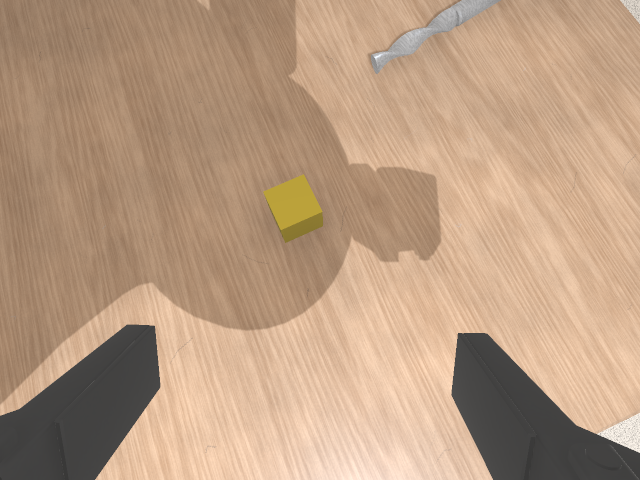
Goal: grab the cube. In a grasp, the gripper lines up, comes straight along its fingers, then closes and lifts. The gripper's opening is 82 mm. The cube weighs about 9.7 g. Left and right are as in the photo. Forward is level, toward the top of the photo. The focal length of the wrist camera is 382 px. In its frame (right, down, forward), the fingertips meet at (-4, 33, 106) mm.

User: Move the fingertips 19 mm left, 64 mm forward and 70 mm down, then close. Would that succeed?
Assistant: Yes.

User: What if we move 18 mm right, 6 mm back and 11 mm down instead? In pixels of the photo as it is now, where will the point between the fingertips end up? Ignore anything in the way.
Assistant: (365, 381)

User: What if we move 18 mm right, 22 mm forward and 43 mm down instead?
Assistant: (356, 302)

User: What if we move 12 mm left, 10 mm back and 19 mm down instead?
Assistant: (270, 392)

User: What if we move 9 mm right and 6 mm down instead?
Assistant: (335, 360)

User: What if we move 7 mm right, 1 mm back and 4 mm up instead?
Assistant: (330, 366)

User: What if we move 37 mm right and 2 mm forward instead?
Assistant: (437, 354)

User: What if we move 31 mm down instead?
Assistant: (309, 358)
